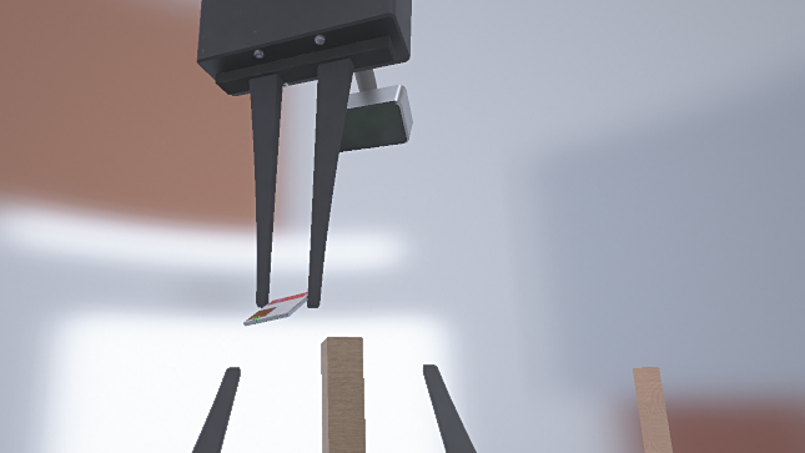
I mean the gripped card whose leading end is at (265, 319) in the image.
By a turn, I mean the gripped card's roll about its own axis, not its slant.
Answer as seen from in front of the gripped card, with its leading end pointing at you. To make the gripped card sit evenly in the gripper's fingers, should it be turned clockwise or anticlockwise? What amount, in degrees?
12° clockwise
